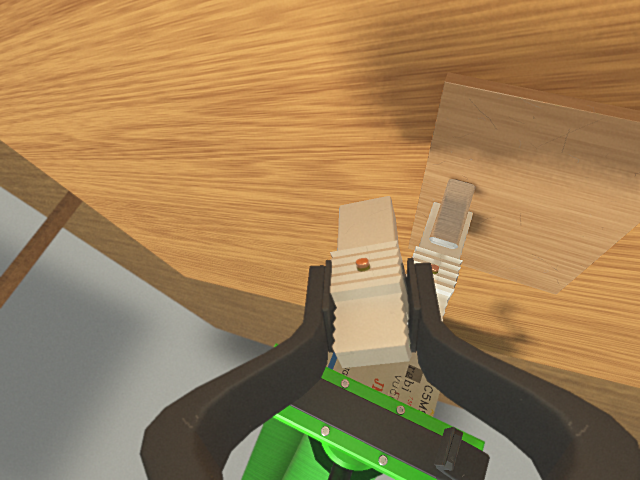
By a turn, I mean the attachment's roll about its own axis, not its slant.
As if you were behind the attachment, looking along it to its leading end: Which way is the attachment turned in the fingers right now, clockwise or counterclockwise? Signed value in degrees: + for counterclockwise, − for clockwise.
11
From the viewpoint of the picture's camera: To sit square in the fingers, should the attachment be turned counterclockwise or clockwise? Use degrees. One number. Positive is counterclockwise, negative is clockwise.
-11
